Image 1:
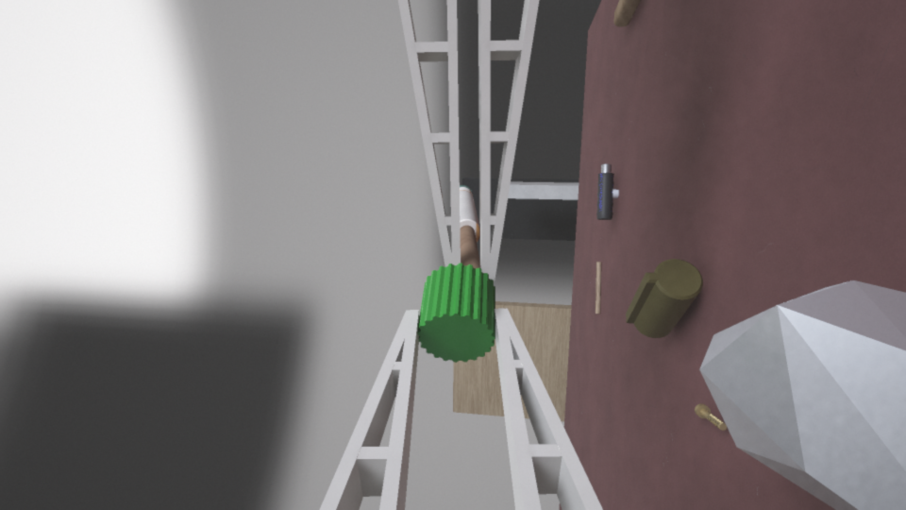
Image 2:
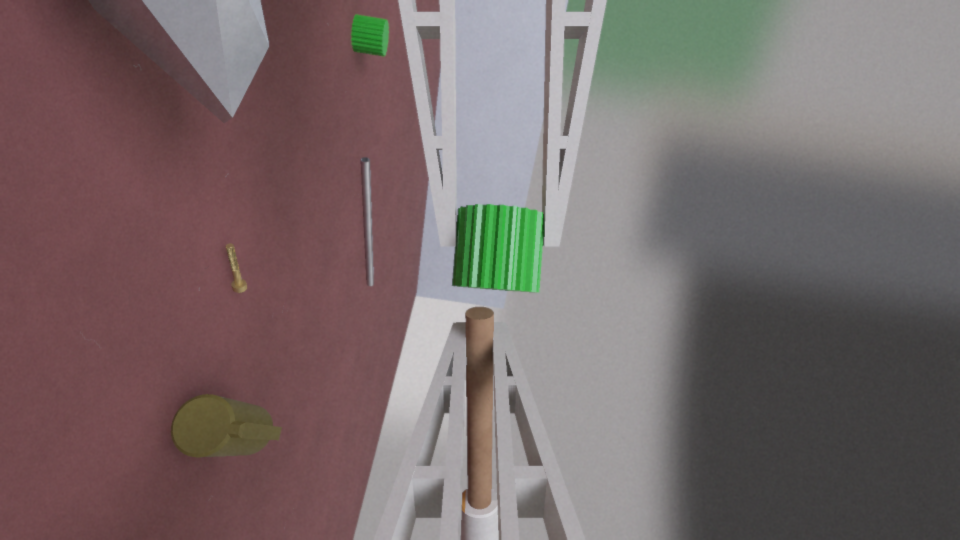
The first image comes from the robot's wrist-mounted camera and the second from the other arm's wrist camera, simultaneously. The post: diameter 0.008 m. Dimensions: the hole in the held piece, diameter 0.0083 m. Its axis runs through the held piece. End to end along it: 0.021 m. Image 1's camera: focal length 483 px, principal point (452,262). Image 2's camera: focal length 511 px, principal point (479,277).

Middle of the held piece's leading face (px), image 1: (459,288)
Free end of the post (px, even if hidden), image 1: (471,281)
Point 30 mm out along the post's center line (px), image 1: (475,317)
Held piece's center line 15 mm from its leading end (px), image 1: (457,323)
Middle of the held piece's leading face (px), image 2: (495,289)
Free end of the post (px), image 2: (479,312)
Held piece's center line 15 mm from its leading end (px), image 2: (499,234)
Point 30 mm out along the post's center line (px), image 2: (479,207)
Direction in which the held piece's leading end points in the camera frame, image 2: [-0.08, 1.00, -0.04]
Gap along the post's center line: 7.3 mm
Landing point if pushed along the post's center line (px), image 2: (495,313)
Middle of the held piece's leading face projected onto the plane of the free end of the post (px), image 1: (459,281)
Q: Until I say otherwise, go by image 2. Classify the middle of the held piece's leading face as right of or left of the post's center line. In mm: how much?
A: 4.3 mm right
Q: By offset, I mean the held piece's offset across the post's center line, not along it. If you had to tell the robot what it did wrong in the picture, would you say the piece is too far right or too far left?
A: I'd say it's too far right.
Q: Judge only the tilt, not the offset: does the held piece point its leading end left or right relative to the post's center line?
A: Left
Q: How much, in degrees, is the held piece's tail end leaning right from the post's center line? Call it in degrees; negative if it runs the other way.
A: 4
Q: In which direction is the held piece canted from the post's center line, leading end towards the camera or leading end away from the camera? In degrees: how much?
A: 26° towards
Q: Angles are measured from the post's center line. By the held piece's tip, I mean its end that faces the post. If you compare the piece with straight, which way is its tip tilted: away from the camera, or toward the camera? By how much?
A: Toward the camera, 26 degrees
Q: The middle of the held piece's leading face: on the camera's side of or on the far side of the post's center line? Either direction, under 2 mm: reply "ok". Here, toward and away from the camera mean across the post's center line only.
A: ok
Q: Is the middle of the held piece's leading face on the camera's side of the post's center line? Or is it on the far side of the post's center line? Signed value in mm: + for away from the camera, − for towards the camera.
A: -0.2
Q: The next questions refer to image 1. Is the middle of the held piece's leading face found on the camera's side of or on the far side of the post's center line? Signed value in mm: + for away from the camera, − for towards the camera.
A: -0.5
